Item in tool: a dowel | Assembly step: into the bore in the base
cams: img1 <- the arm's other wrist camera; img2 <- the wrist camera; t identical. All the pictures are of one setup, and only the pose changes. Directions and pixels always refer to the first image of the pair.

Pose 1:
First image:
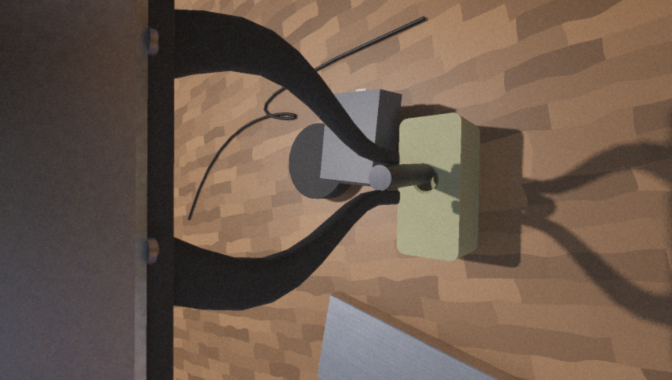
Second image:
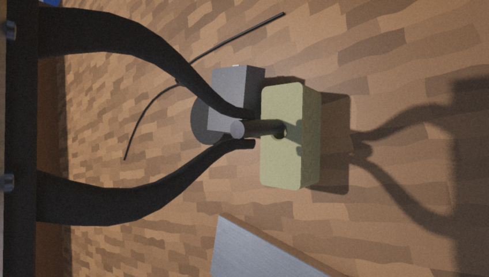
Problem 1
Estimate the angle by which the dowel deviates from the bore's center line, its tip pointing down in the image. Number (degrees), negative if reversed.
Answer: -5
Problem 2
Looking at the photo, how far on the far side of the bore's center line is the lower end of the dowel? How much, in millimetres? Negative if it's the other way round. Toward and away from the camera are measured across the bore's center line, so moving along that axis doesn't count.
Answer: 1
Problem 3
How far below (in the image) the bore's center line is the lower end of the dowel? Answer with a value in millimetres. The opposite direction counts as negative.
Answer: -3
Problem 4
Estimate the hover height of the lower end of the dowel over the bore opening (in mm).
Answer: 1 mm

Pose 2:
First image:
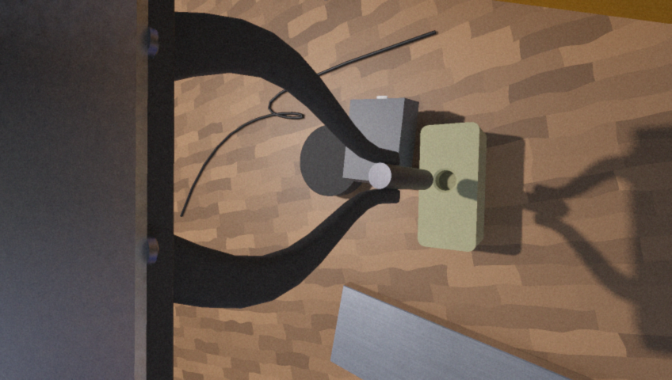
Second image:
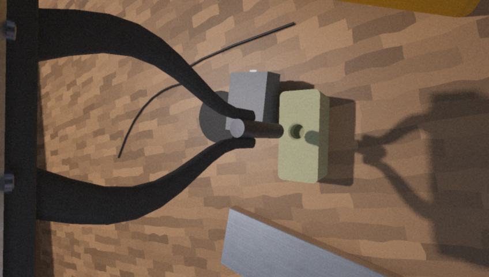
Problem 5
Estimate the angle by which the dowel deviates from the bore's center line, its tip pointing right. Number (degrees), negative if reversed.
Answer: 7
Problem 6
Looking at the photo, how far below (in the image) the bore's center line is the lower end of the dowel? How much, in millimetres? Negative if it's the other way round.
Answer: 0
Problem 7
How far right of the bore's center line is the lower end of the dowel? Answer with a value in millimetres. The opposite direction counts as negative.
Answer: -5
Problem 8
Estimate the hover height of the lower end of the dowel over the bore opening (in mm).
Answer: 28 mm

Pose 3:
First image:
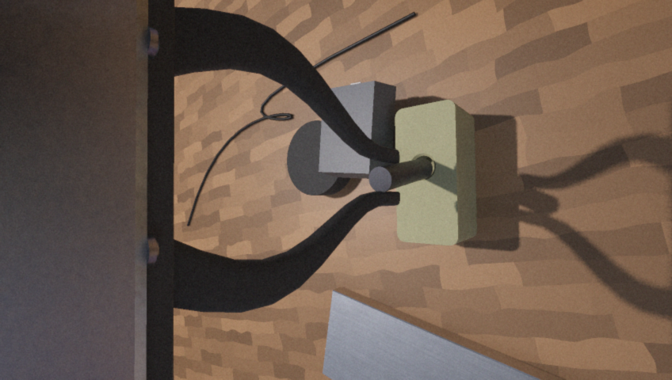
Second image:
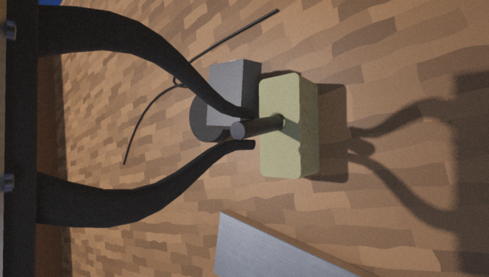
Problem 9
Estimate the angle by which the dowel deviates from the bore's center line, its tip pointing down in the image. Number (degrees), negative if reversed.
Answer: -9
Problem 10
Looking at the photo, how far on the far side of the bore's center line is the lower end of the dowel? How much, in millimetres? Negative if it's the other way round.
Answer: -2
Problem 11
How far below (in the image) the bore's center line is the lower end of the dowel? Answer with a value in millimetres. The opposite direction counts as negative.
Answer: 1
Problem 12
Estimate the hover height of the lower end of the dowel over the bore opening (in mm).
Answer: 3 mm

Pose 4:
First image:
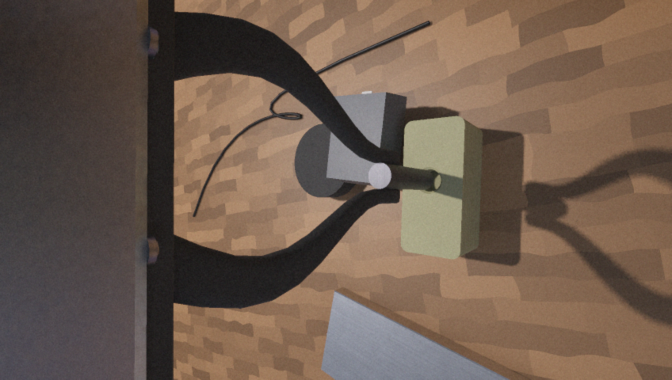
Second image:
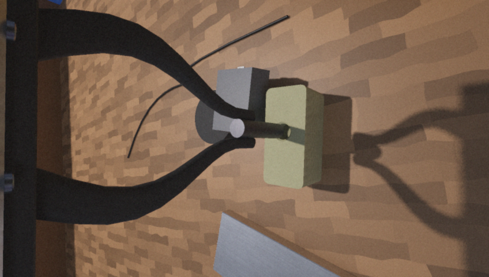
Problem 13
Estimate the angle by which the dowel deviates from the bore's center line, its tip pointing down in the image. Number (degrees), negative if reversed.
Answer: 0
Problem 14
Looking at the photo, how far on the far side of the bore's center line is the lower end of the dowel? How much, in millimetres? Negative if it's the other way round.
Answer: 0
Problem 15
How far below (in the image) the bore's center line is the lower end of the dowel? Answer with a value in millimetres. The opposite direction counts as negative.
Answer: 0
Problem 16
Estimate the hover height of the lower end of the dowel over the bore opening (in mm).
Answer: 8 mm

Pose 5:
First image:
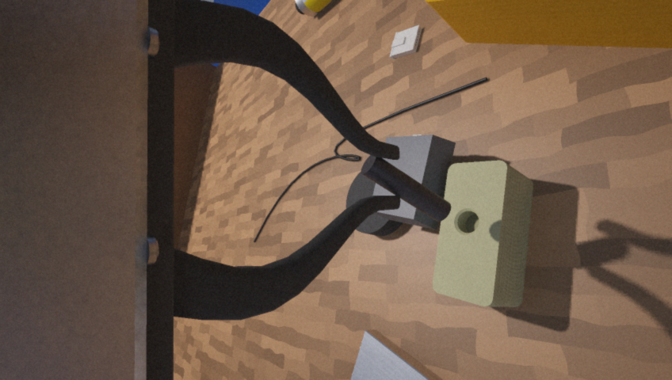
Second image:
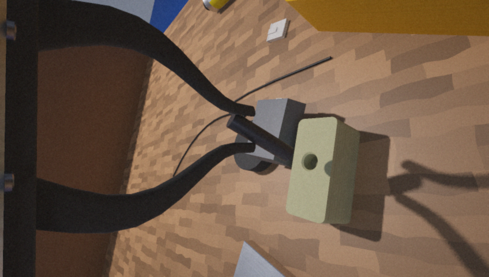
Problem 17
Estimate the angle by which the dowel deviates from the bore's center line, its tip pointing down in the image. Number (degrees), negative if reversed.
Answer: 12
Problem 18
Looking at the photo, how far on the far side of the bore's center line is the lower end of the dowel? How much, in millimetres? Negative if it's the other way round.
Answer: -2
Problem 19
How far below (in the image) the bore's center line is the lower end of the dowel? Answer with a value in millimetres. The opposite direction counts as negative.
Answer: -1
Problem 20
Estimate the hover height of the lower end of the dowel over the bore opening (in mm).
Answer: 27 mm
